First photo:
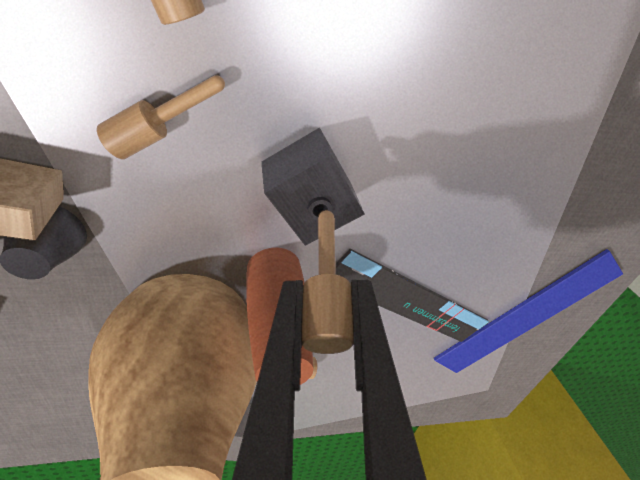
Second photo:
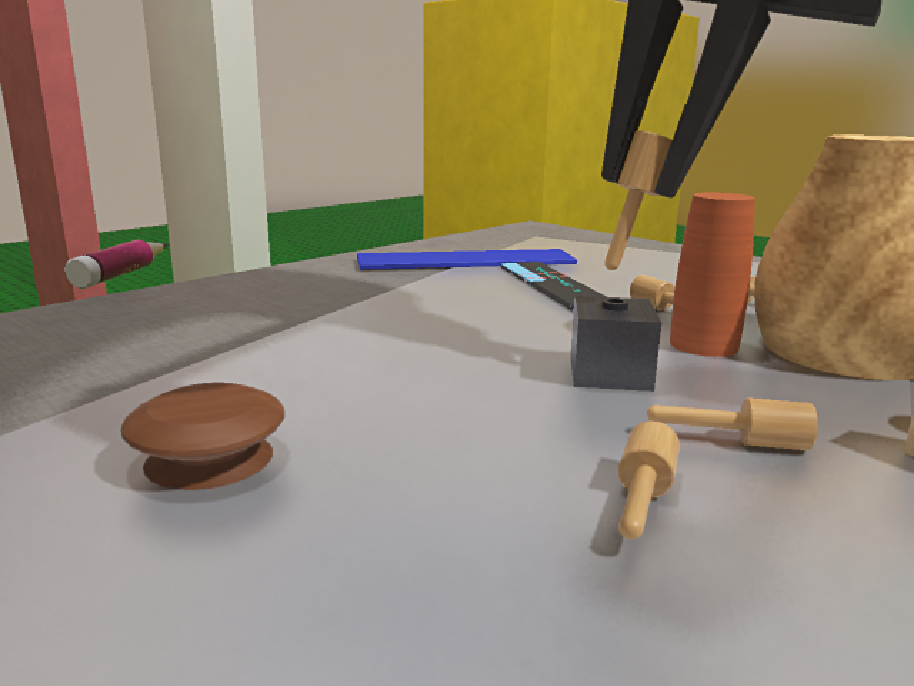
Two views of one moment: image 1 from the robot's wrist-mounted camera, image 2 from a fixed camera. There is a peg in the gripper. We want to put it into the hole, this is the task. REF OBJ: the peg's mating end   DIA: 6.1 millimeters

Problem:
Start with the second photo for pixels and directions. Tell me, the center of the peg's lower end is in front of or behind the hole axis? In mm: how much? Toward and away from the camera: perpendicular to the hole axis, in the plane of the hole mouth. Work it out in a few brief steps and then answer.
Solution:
The second photo: tip at (609, 269), hole at (615, 300)
The first photo: tip at (326, 212), hole at (320, 210)
Let g be the gap along the axis, d the offset away from the second photo's camera, and s the offset to the right in the second photo
s ≈ -3.4 mm
In the second photo it looks 12.3 mm out along the axis: 0.97 g + 0.26 d = 12.3
In the first photo it looks 1.4 mm out along the axis: 0.58 g + 0.8 d + 0.12 s = 1.4
Solving: g = 15.0 mm, d = -8.6 mm
Final answer: 8.6 mm in front
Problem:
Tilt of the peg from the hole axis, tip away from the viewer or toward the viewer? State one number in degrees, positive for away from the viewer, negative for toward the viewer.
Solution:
-10
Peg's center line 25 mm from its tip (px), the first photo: (326, 265)
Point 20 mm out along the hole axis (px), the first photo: (328, 238)
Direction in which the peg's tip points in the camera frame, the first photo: [0.00, -0.80, 0.59]
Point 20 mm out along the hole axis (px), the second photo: (619, 254)
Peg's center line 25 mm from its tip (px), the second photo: (630, 209)
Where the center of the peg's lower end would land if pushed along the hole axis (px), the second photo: (606, 305)
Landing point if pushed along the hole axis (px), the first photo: (320, 192)
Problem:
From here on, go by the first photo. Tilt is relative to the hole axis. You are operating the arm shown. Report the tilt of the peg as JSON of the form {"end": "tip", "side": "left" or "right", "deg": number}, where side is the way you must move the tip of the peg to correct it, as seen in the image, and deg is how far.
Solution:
{"end": "tip", "side": "left", "deg": 13}
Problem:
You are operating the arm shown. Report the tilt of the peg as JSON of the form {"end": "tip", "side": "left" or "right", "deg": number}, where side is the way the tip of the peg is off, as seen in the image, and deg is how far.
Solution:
{"end": "tip", "side": "right", "deg": 13}
